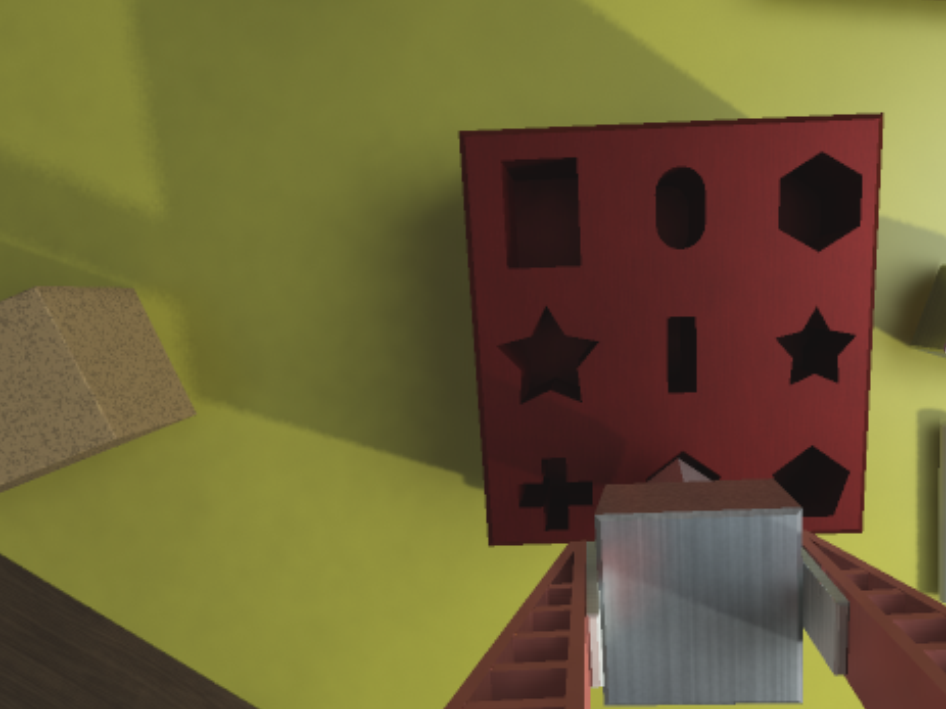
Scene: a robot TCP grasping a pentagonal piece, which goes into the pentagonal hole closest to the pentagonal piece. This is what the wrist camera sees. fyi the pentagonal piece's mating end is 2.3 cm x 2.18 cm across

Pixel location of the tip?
(679, 498)

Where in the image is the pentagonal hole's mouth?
(682, 490)

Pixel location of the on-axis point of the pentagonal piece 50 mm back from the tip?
(685, 532)

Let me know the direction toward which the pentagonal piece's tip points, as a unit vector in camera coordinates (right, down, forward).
[0.08, -0.19, 0.98]

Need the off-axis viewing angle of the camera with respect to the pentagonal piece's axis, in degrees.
9.8 deg

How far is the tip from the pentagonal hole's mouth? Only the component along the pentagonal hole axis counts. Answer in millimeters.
Can't tell exactly from nearly end-on: roughly 10 to 37 mm. A side view would help.

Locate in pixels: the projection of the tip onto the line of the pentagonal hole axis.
(689, 503)

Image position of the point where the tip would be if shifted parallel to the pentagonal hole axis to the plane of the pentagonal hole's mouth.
(673, 485)

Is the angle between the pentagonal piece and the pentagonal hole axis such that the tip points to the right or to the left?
right

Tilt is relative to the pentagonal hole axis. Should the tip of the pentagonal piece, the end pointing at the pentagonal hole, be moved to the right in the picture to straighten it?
No

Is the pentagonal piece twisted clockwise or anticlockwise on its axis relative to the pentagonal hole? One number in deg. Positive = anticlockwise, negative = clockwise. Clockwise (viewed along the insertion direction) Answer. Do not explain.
+0.9

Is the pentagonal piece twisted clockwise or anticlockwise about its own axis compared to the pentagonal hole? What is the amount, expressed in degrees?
anticlockwise, 0.9 deg

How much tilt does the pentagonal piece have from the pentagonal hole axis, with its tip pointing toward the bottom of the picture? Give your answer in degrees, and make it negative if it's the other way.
+4.0

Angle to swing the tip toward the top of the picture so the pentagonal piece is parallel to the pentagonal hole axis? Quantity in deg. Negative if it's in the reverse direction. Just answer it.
+4.0

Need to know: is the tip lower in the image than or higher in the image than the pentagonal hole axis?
higher
